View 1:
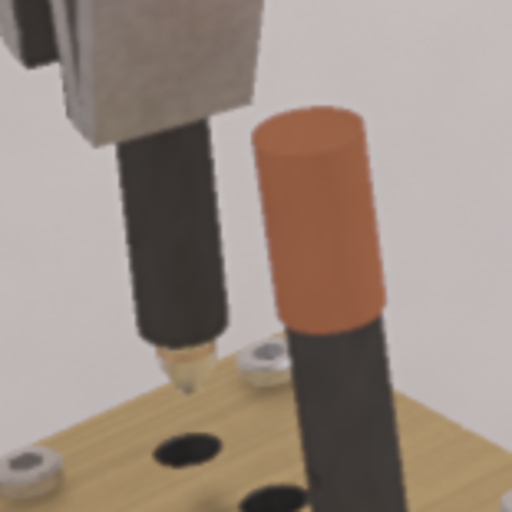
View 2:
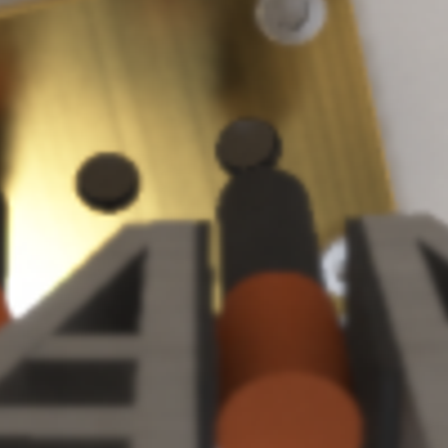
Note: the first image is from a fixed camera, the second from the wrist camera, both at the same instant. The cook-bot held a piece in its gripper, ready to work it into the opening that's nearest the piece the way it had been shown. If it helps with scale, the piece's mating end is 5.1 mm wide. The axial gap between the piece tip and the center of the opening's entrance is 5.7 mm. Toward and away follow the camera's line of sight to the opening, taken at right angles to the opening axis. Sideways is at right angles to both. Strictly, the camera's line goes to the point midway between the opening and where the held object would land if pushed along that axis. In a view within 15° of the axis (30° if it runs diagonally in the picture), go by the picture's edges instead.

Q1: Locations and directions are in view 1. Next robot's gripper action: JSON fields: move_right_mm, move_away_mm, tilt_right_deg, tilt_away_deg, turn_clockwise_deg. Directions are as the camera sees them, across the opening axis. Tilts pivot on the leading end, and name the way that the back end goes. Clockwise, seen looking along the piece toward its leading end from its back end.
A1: {"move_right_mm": -1.0, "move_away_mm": -0.6, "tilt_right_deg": -2, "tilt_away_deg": 5, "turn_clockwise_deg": 0}
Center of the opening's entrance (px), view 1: (188, 450)
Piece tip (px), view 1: (190, 386)
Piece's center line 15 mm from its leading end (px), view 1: (173, 236)
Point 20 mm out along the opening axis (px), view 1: (155, 241)
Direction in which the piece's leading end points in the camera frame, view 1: [-0.02, 0.87, 0.50]
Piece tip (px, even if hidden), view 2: (260, 183)
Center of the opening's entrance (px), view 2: (248, 149)
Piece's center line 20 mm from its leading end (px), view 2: (271, 276)
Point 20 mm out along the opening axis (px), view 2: (283, 231)
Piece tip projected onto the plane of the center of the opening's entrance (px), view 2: (251, 161)
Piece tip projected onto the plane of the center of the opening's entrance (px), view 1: (199, 444)
